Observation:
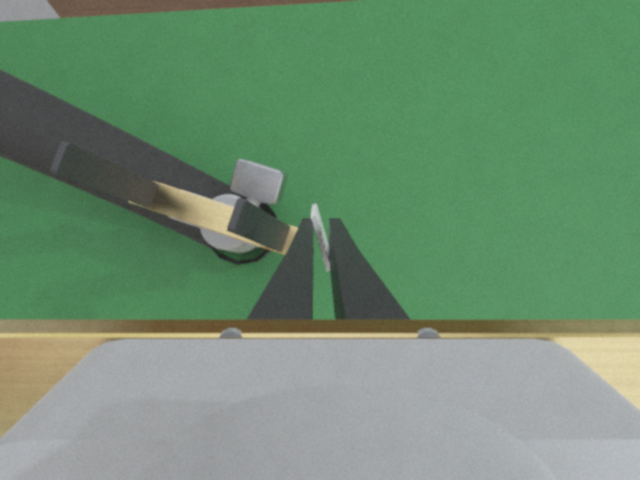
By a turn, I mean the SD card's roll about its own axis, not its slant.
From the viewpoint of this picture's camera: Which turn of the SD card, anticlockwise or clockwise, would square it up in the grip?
clockwise
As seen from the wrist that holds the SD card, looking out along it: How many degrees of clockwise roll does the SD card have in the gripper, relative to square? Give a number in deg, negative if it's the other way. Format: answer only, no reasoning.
-16
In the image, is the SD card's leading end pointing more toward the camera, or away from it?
away
